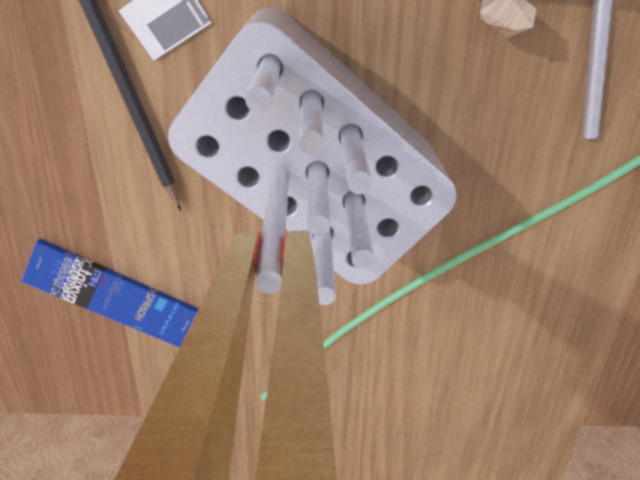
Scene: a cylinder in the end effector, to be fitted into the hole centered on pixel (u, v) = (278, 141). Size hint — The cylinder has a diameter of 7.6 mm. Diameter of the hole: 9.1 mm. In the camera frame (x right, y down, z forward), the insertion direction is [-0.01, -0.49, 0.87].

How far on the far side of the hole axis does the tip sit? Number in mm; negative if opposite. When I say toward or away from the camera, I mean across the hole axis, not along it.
14.2
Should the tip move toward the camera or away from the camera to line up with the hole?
toward
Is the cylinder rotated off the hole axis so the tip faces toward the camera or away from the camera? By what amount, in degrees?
0.0°
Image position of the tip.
(279, 176)
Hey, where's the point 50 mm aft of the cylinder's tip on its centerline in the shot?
(273, 235)
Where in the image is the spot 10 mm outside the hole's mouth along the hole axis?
(277, 150)
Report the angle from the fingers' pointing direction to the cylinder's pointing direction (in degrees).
0.9°
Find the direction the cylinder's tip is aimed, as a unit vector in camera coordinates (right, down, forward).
[-0.03, -0.49, 0.87]
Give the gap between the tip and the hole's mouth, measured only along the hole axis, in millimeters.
0.2 mm
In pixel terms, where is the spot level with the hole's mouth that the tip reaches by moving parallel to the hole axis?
(279, 175)
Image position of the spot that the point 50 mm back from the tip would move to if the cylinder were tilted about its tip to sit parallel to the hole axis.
(271, 235)
